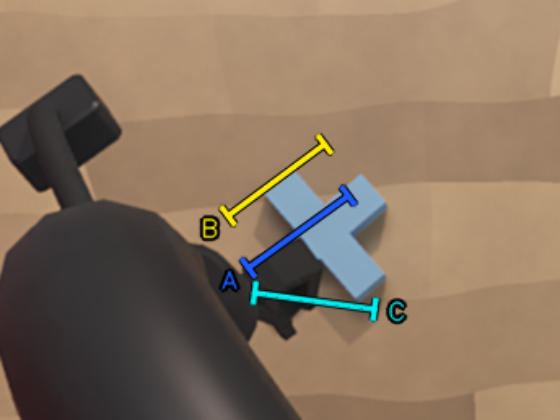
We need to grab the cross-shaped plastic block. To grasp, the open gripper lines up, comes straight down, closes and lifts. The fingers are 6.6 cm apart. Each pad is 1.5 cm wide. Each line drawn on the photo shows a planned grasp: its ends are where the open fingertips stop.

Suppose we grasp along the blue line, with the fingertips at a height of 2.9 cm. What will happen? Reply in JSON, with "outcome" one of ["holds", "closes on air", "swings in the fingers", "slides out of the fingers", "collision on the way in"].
{"outcome": "closes on air"}
